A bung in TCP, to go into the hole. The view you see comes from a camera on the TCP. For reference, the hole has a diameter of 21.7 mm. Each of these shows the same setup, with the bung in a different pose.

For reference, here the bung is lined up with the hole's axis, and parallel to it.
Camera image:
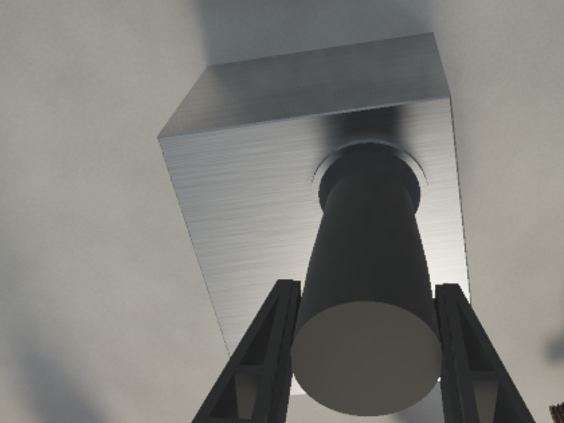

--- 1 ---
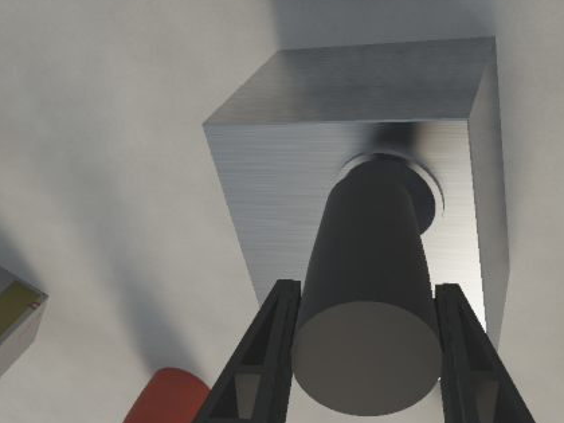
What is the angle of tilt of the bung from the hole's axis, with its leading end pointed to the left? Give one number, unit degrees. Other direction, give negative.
12
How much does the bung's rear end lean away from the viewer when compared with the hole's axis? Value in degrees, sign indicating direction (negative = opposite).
-10
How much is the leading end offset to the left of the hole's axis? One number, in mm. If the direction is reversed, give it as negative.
2.8
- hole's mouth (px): (387, 202)
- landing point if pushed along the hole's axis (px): (381, 183)

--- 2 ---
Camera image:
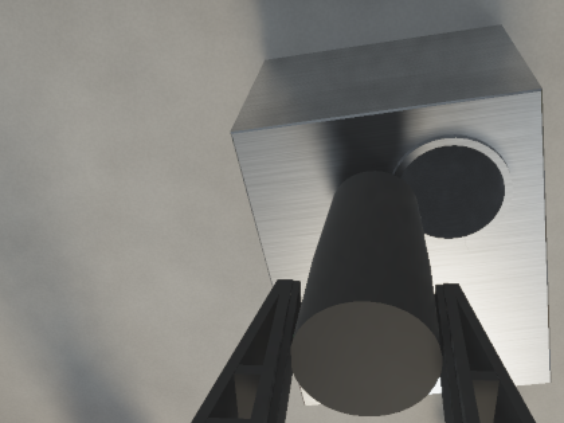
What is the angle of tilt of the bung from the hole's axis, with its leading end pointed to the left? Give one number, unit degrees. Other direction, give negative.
-2
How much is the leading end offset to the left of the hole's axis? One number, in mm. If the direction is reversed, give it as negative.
15.6
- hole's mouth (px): (450, 193)
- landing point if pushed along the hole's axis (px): (374, 206)

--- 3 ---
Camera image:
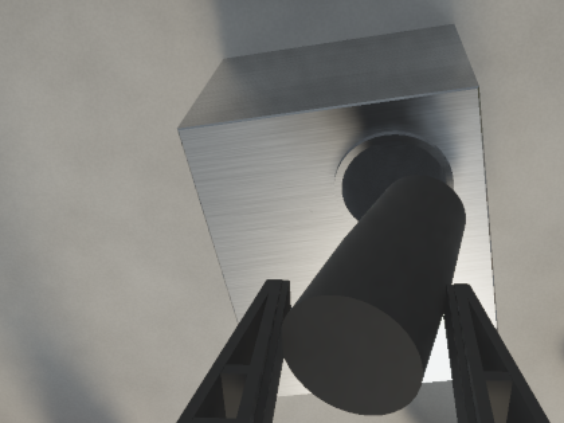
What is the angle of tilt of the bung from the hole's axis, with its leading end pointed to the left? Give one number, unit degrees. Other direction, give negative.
-18
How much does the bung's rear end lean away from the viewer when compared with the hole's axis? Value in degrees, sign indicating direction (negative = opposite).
-2
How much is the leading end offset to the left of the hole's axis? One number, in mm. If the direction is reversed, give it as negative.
-5.4
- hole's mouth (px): (393, 189)
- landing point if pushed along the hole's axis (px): (421, 201)

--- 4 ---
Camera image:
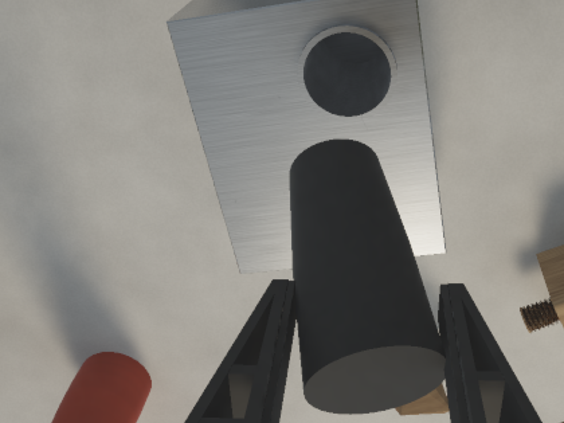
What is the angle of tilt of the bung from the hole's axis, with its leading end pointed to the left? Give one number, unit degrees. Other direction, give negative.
16
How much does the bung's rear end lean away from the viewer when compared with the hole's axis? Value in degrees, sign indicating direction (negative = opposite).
18
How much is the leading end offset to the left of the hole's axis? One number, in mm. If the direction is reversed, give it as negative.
-1.2
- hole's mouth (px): (347, 75)
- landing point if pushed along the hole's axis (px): (348, 95)

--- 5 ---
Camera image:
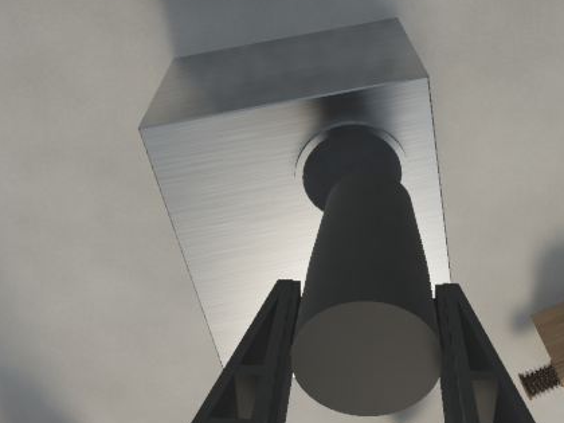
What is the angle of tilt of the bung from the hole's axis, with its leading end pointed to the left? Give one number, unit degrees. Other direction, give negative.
-6
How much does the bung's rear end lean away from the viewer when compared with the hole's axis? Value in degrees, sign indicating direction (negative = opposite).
-1
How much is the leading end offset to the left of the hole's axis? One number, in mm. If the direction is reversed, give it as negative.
-2.2
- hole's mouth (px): (352, 176)
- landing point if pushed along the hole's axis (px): (364, 183)

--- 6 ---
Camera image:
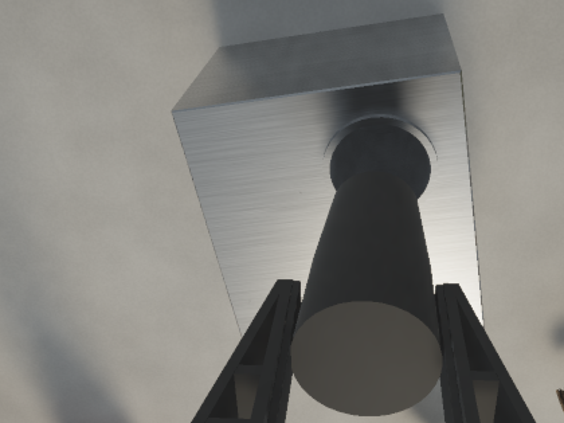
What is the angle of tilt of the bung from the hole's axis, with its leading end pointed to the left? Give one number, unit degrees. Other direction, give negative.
-1
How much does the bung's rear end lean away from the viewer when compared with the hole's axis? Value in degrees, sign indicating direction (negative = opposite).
0
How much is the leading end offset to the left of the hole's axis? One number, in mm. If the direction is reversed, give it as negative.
0.9
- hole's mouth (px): (380, 170)
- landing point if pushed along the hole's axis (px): (375, 186)

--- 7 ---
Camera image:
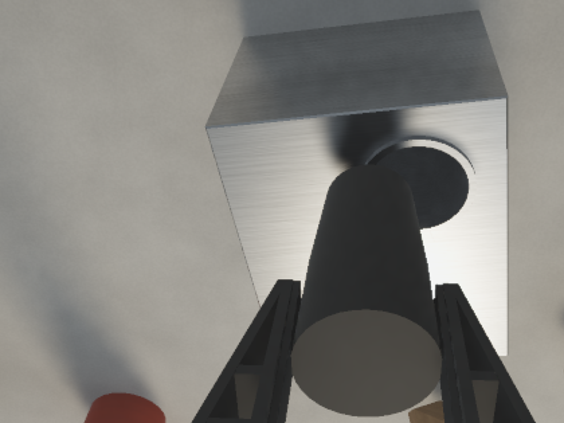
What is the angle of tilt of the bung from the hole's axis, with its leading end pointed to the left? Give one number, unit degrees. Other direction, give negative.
0
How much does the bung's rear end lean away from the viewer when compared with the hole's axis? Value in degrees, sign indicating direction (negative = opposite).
-3
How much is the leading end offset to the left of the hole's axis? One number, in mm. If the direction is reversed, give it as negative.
10.0
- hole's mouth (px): (417, 189)
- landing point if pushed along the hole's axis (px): (369, 184)
